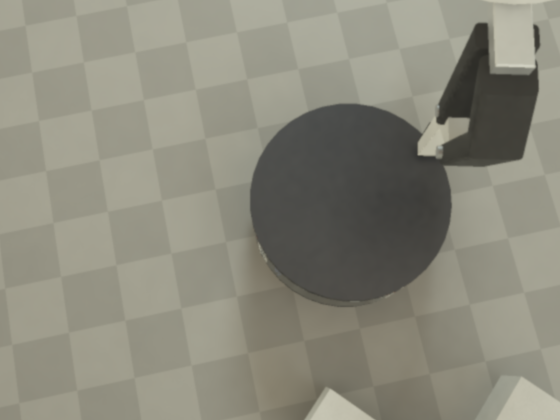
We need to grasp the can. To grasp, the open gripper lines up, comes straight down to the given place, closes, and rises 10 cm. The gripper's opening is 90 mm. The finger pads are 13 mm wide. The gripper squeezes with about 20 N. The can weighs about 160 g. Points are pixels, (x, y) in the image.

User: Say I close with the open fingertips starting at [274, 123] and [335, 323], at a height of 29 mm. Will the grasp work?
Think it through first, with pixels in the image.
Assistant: Way in: clear.
The fingers overlap it by 6 mm from their tips.
Width at the pads: 78 mm
Once gripped, the pads press on it about 25° from head-on.
Weight: about 160 g
Center of mass: [346, 207], 20 mm horizontally from the middle of where it's gripped
The pads can hold that.
Answer: Yes.
